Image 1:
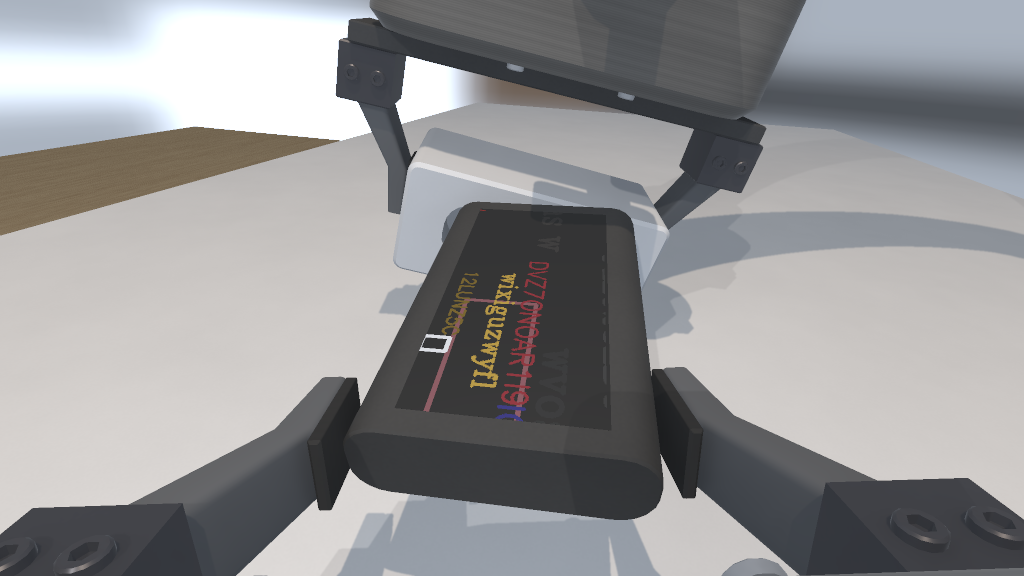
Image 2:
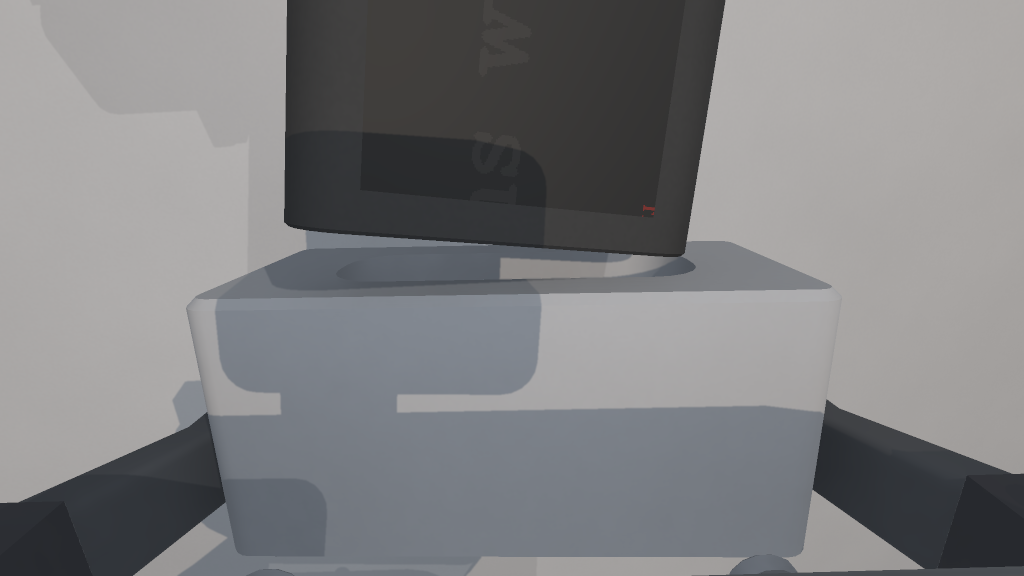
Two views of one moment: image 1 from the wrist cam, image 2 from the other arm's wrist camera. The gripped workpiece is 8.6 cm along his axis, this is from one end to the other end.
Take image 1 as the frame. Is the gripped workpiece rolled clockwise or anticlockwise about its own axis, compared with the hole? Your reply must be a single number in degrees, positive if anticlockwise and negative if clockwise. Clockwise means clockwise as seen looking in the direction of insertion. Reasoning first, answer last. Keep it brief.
Across its tip, its midline runs from (459, 225) to (631, 235)
Matched to the hole, that would run from (460, 204) to (624, 255)
So it's rolled about 16° anticlockwise
Answer: 16
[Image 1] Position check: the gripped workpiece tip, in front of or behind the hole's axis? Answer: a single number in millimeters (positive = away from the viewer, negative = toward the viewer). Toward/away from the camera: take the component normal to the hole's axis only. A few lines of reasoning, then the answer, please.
Image 1: tip at (543, 230), hole at (527, 249)
Image 2: tip at (498, 238), hole at (514, 264)
Let g be the gap along the axis, d the offset away from image 1's camera, and s the offset to the right in image 1
s ≈ 5.5 mm
In image 1 it looks -5.6 mm out along the axis: 0.48 g + 0.88 d - 0.03 s = -5.6
In image 2 it looks 3.5 mm out along the axis: 0.98 g + 0.2 d - 0.07 s = 3.5
Solving: g = 5.9 mm, d = -9.4 mm
Answer: -9.4
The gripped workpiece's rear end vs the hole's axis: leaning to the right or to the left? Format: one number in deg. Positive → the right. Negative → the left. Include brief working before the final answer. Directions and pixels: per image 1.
Tip at (543, 230)
50 mm back along its center line: (523, 337)
If it were straight, that would be at (554, 330)
The difference has a component of 31.6 px to the left
At about 4.49 px/mm, that's 31.6 / 4.49 = 7.0 mm
Its rear end leans asin(7.0 / 50) = 8° that way, so its tip points to the right
Answer: -8
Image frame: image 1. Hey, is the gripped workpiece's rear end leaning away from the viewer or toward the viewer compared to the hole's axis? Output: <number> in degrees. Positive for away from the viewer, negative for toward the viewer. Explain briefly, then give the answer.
Tip at (543, 230)
50 mm back along its center line: (523, 337)
If it were straight, that would be at (554, 330)
The difference has a component of 6.2 px away from the viewer
At about 3.54 px/mm, that's 6.2 / 3.54 = 1.8 mm
Its rear end leans asin(1.8 / 50) = 2° that way, so its tip points toward the viewer
Answer: 2
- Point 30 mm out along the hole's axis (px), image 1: (529, 301)
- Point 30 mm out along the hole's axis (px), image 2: (509, 63)
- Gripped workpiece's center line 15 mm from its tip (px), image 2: (508, 126)
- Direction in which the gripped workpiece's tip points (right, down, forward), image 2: [-0.10, 0.98, 0.18]
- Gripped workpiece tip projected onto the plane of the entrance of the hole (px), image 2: (499, 280)
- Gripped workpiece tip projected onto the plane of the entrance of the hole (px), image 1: (542, 222)
